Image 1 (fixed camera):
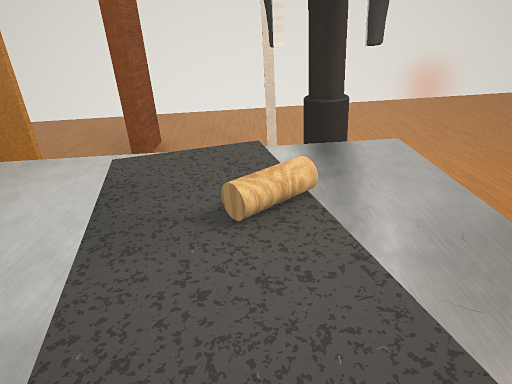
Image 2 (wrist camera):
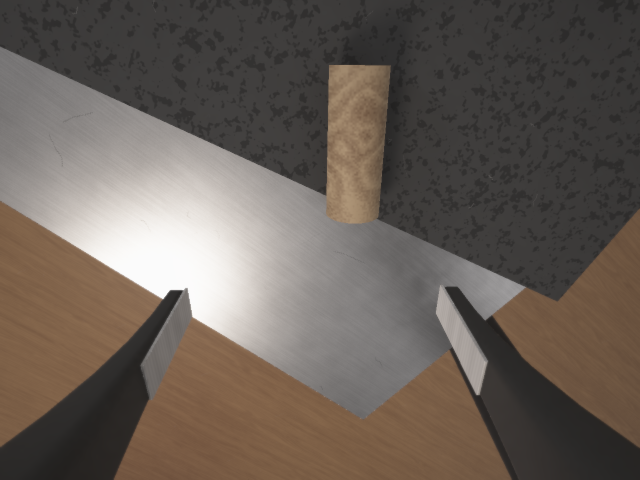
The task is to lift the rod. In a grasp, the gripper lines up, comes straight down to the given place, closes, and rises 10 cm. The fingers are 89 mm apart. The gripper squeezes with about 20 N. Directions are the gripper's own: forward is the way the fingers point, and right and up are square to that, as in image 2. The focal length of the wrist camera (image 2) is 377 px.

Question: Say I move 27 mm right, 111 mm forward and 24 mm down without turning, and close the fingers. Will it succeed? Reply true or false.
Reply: false
